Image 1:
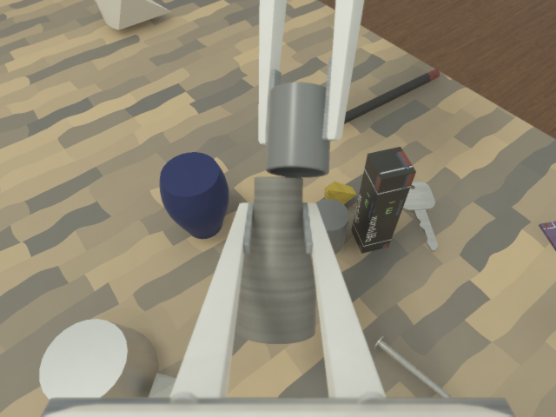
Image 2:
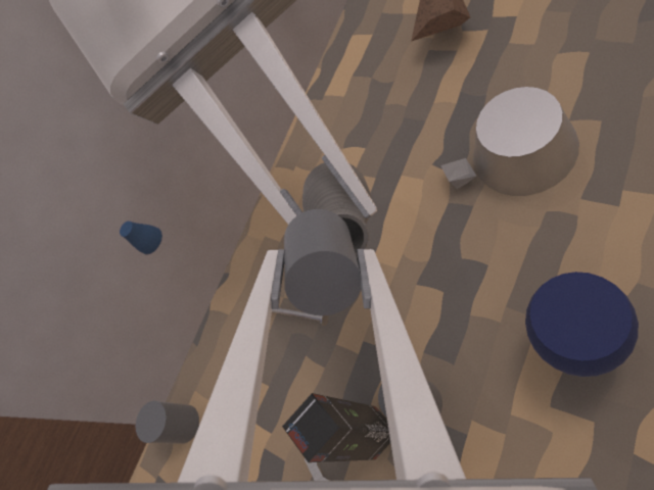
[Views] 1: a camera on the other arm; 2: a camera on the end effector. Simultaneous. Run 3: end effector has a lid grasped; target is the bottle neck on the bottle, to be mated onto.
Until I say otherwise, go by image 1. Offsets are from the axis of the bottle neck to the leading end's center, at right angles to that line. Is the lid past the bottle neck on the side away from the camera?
No
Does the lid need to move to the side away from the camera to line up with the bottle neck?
Yes
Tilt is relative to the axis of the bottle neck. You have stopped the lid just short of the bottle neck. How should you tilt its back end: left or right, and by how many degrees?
Left, 2°
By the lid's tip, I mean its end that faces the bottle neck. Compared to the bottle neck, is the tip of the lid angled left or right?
Left.
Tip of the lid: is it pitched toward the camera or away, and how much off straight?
Toward, 7°
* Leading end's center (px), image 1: (297, 172)
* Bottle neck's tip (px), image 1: (278, 177)
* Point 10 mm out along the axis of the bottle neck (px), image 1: (279, 153)
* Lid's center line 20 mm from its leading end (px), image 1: (299, 122)
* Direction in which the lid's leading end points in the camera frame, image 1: [-0.05, 0.99, -0.09]
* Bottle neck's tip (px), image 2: (342, 237)
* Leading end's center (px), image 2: (317, 238)
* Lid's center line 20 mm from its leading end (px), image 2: (320, 265)
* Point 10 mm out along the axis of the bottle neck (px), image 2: (344, 247)
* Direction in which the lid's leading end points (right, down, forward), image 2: [-0.08, -0.48, 0.87]
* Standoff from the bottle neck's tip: 1.9 mm
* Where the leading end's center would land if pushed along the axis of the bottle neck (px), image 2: (317, 236)
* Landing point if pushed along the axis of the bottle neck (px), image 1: (297, 177)
